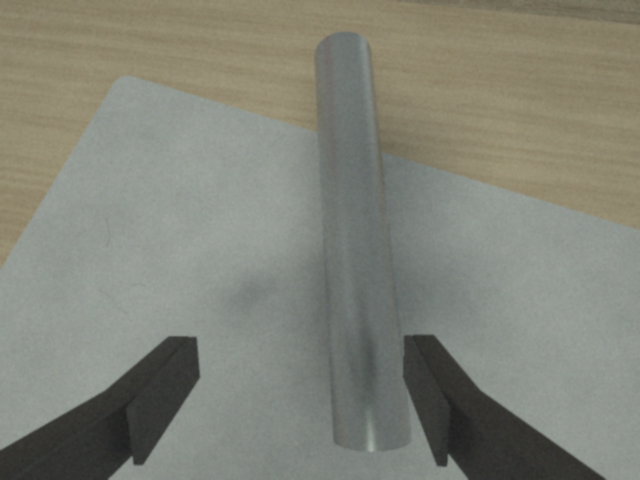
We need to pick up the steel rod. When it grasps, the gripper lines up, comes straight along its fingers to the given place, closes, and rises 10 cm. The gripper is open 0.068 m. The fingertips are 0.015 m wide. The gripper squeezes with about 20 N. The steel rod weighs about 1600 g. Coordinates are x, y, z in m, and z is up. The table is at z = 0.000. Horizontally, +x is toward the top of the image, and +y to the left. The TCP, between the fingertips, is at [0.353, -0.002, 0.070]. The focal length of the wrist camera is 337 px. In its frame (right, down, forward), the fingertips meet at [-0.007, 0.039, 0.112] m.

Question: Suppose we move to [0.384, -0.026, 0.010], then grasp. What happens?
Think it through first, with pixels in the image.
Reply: Open fingertips: [290, 286] and [419, 284]
Their height above the table: 0.010 m
Way in: clear.
The fingers overlap it by 0.031 m from their tips.
Width at the pads: 0.035 m
Once gripped, the pads press on it head-on.
Weight: about 1600 g
Center of mass: [354, 217]
That's more twist than the pads can resist.
Answer: It swings in the fingers, since they grip too far from its center of mass.

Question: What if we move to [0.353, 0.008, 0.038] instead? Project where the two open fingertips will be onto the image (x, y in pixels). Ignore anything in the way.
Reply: [202, 351] and [361, 350]

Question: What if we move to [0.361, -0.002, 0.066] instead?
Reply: [205, 332] and [399, 331]

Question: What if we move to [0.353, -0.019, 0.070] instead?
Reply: [247, 356] and [452, 356]

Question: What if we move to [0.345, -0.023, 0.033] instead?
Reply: [277, 371] and [435, 370]

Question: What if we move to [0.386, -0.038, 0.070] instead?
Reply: [306, 258] and [498, 256]

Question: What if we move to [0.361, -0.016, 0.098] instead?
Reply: [213, 330] and [479, 328]

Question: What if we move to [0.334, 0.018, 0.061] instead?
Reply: [145, 412] and [341, 412]
